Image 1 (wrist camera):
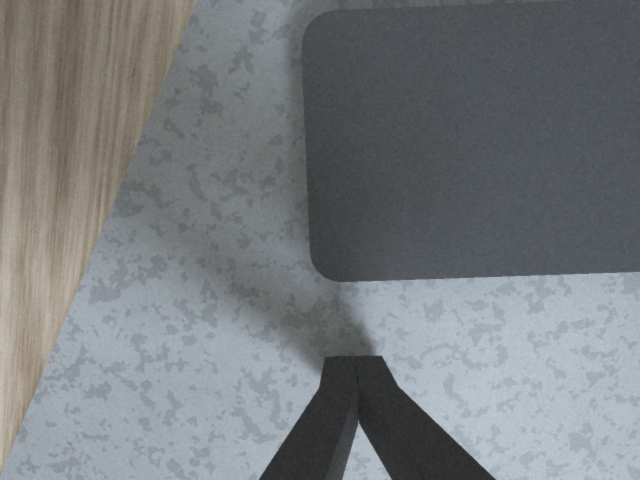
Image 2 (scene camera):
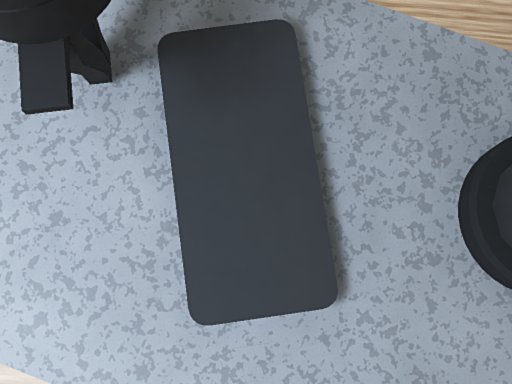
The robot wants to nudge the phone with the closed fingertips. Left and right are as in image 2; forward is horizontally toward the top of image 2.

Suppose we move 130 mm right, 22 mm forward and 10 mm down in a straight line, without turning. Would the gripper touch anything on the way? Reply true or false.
true
